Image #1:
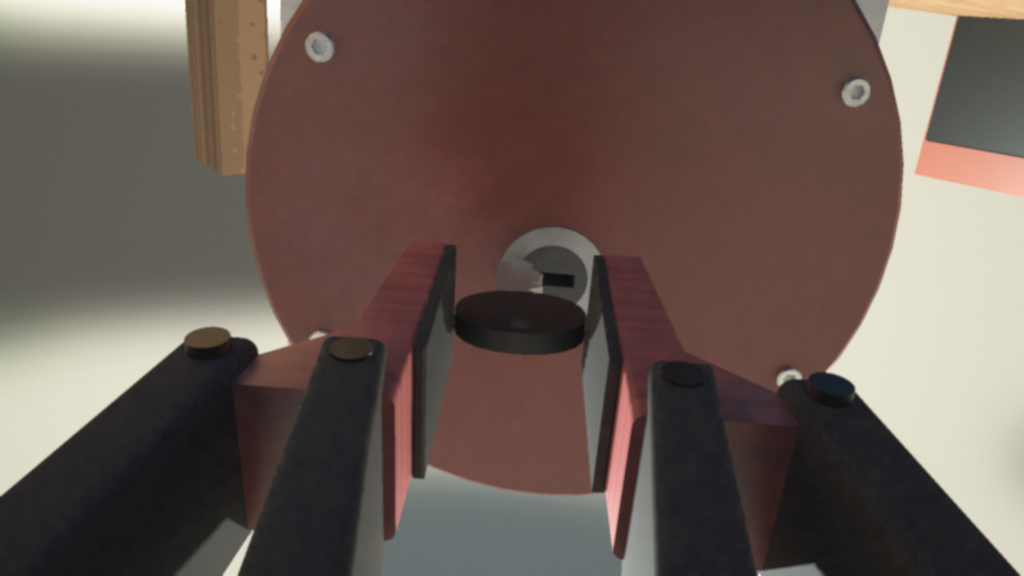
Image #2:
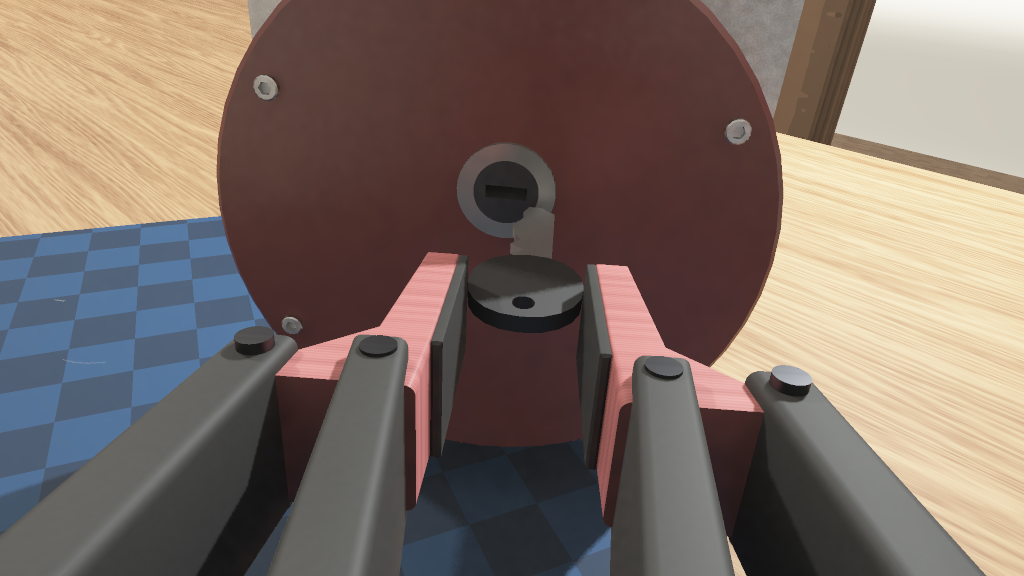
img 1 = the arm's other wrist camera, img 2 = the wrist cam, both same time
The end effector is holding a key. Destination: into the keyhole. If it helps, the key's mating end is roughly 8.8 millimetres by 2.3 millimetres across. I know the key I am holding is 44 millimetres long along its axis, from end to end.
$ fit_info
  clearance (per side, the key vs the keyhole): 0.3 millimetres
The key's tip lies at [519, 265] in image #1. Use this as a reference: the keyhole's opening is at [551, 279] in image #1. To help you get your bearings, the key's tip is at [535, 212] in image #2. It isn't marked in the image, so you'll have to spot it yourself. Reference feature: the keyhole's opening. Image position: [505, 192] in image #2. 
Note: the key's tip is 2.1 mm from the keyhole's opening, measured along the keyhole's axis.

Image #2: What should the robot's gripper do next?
Tilt the key's tail end 4° to the near side, pivoting on its tip. Move the key 7.3 mm left and 2.4 mm to the near side. Then slide it straight in.
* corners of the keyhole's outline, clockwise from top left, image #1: [529, 271], [575, 274], [573, 288], [528, 284]
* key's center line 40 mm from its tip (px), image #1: [520, 335]
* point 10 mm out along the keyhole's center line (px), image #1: [554, 297]
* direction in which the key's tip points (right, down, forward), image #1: [0.01, -0.28, 0.96]
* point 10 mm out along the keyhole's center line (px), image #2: [501, 209]
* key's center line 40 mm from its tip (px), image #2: [522, 312]
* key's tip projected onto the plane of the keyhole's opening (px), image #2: [535, 208]
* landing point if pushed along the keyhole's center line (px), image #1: [519, 262]

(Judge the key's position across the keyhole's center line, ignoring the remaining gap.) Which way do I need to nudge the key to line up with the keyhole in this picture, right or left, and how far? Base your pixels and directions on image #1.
Right, 6.4 mm

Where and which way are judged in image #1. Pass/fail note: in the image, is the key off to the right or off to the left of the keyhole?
Off to the left
